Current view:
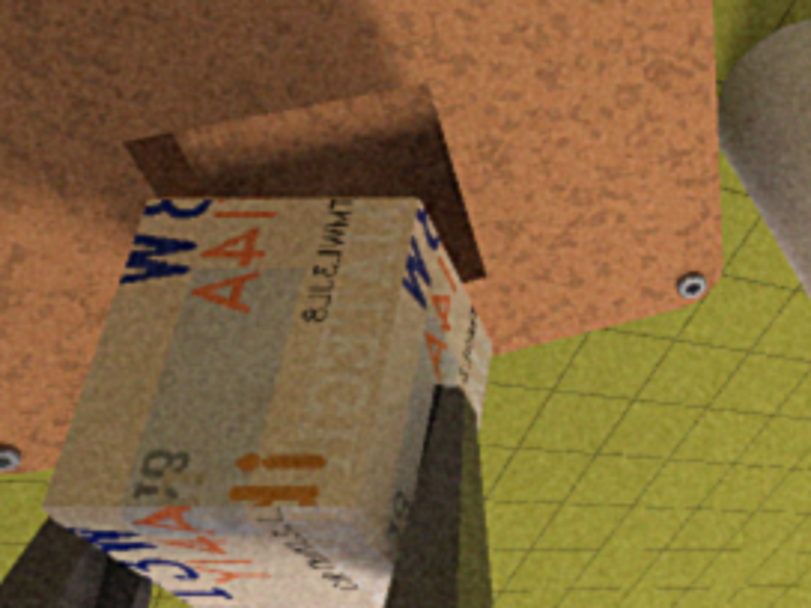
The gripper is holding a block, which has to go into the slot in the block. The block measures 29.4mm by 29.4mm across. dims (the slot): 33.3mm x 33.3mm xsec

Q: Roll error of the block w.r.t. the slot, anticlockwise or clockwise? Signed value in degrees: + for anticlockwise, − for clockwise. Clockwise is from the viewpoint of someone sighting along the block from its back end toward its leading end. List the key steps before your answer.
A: Across its leading end, its midline runs from (224,273) to (453,273)
Matched to the slot, that would run from (221,269) to (455,278)
So it's rolled about 4° anticlockwise
=> +4
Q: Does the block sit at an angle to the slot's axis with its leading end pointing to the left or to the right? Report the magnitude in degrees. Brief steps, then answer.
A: Leading end at (339,273)
30 mm back along its center line: (284,500)
If it were straight, that would be at (378,471)
The difference has a component of 99.3 px to the left
At about 10.15 px/mm, that's 99.3 / 10.15 = 9.8 mm
Its back end leans asin(9.8 / 30) = 19° that way, so its leading end points to the right
=> 19° right
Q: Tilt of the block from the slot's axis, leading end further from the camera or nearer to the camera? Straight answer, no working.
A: Nearer
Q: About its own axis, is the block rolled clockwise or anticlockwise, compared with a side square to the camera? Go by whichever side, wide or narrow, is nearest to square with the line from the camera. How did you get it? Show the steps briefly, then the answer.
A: Across its leading end, its midline runs from (224,273) to (453,273)
Square to the camera, that would run from (211,240) to (456,304)
So it's rolled about 28° anticlockwise
=> Anticlockwise
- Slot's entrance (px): (328,218)
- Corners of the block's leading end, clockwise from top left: (163,198), (415,198), (485,336), (276,336)
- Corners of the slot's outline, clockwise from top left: (122,142), (428,83), (487,277), (241,335)
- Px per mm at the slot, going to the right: 8.5
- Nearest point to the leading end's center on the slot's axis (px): (340,282)
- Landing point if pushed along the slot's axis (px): (326,210)
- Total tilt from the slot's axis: 22°
